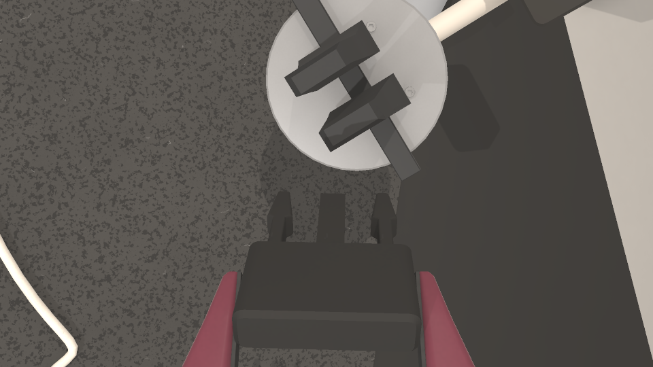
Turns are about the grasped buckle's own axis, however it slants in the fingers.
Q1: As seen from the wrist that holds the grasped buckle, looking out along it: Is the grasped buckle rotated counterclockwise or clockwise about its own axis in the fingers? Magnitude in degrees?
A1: 0°

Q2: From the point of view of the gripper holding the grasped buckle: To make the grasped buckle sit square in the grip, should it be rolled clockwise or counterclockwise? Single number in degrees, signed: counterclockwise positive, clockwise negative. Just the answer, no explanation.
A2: 0

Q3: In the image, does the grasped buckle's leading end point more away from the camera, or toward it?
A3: away
